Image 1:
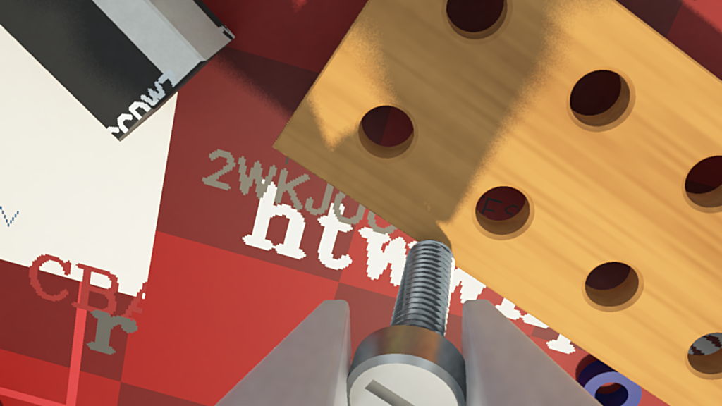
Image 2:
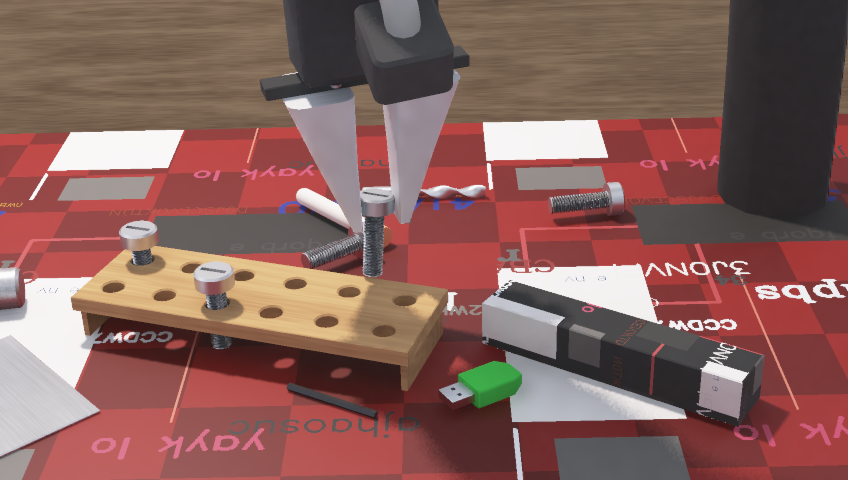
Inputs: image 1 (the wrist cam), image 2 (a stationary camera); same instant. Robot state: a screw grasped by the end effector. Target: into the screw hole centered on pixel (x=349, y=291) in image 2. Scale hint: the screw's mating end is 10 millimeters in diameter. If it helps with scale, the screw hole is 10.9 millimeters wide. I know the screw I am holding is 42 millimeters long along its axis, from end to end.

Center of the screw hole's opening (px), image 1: (502, 212)
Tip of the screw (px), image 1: (431, 258)
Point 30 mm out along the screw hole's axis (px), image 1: (519, 291)
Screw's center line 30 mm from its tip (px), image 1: (412, 356)
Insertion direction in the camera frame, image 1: [0.09, -0.41, 0.91]
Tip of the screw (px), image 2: (372, 273)
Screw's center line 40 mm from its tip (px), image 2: (375, 197)
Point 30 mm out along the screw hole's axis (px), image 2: (346, 236)
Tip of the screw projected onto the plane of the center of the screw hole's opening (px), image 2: (372, 276)
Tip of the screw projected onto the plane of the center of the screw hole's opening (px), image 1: (431, 254)
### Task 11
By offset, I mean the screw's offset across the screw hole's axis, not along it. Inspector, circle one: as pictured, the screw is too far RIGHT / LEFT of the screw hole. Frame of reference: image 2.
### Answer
Right
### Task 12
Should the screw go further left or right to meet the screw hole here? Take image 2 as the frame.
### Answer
left
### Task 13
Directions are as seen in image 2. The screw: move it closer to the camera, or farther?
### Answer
Closer
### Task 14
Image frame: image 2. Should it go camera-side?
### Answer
Yes.
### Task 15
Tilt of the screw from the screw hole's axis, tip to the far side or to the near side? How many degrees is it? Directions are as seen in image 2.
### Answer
Near side, 6°
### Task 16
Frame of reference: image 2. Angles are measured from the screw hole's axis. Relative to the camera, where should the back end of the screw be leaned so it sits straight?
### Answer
Toward the camera
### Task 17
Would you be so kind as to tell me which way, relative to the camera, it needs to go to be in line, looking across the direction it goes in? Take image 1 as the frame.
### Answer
Toward the camera
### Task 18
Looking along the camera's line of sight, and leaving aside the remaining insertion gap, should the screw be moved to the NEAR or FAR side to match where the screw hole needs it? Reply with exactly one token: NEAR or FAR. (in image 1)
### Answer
NEAR
